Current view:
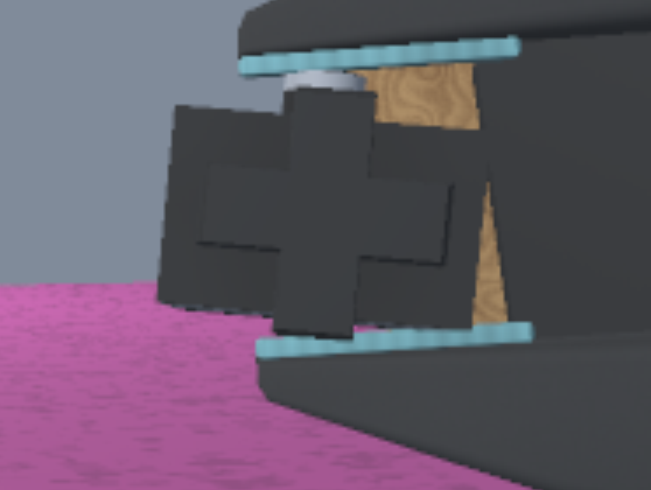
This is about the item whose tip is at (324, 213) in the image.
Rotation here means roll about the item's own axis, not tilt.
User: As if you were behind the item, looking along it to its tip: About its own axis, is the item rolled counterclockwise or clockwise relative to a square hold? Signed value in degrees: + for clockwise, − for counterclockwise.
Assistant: -9
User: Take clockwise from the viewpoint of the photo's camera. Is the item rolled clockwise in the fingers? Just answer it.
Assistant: yes
